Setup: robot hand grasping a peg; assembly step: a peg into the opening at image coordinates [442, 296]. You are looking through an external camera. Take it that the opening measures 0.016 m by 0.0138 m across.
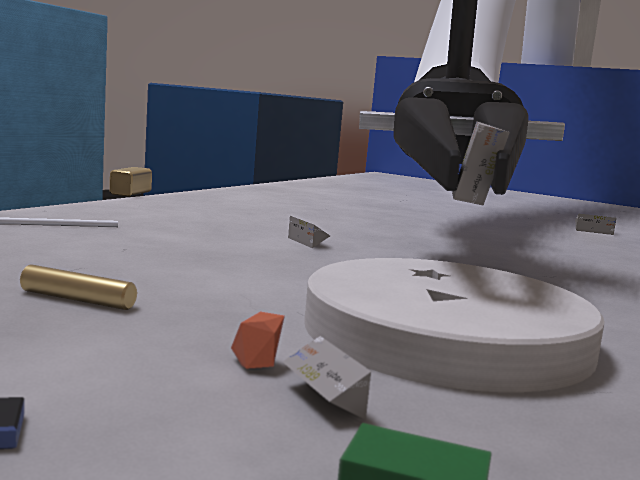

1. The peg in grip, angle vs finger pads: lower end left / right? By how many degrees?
left, 13°

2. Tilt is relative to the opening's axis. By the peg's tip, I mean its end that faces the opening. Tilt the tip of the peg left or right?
Right

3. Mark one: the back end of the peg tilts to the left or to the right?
right

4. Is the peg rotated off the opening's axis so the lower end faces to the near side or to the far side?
far side

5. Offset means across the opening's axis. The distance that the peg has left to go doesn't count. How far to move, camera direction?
14.7 mm toward the camera.

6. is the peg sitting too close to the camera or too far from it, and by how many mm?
too far from the camera, 14.7 mm

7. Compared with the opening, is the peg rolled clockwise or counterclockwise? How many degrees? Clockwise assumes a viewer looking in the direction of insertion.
clockwise, 7°

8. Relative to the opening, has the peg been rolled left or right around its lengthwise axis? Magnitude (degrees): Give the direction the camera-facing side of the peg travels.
left, 7°

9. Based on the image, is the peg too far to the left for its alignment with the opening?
No

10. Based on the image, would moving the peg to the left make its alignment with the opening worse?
No

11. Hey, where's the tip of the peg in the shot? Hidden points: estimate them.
(462, 199)

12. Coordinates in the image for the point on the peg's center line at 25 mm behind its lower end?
(486, 130)

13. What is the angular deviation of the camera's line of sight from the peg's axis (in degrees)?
81°

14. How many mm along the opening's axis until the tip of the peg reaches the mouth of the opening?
32.1 mm

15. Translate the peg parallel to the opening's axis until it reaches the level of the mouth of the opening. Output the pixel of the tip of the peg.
(451, 287)

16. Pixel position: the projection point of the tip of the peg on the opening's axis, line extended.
(454, 203)

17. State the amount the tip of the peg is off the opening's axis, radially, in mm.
14.9 mm
